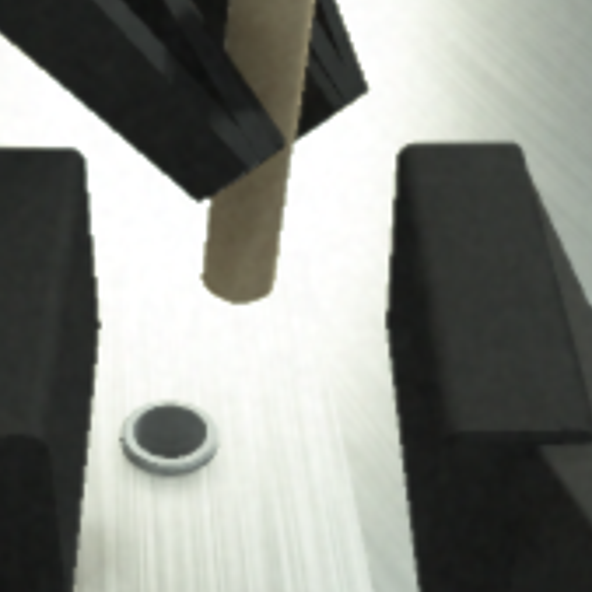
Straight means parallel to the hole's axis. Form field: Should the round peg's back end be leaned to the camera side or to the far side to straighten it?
The back end should be leaned 2° to the camera side.
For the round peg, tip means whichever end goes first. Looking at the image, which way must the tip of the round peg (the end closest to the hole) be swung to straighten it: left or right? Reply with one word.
right
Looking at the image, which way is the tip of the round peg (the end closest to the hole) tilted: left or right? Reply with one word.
left
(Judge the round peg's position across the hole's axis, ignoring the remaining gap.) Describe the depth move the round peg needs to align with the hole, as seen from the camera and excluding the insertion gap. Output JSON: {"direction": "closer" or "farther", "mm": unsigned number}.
{"direction": "farther", "mm": 2.2}
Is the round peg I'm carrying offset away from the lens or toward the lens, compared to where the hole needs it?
It's offset toward the lens.
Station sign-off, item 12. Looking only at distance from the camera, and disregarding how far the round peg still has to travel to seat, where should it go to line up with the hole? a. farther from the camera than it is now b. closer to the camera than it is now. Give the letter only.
a
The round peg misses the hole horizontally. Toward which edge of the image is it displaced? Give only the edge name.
right
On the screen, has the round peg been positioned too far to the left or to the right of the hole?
It has been positioned too far to the right.
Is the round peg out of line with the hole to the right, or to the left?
right
